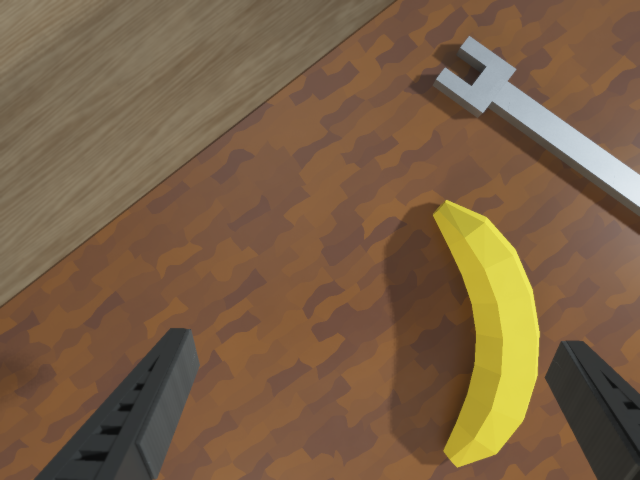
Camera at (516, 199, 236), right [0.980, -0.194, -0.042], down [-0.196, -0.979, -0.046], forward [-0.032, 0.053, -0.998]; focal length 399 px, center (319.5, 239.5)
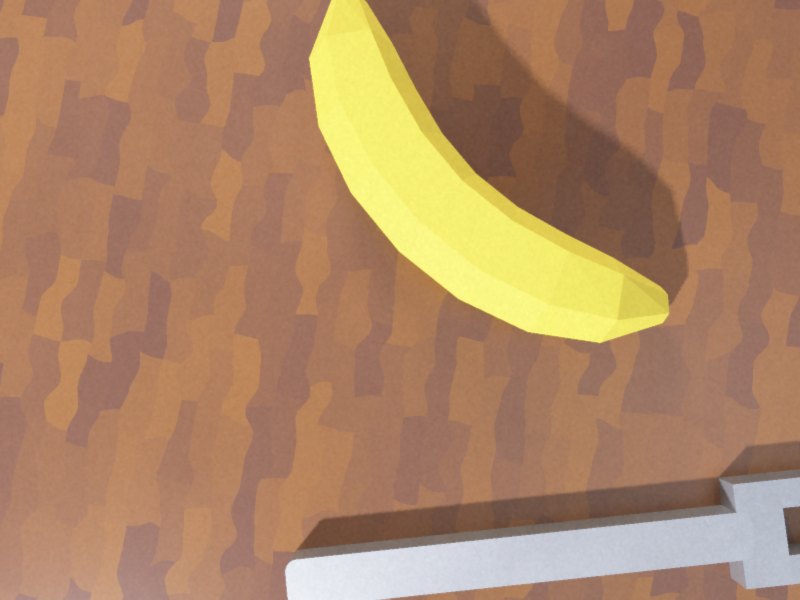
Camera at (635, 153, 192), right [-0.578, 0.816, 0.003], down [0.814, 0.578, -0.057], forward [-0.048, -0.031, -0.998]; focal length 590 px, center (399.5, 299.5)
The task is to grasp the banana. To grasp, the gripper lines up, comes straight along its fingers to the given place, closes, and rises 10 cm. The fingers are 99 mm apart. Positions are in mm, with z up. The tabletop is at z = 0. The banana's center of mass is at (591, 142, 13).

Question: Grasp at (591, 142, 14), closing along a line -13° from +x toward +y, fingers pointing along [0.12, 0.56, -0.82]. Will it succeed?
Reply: Yes.
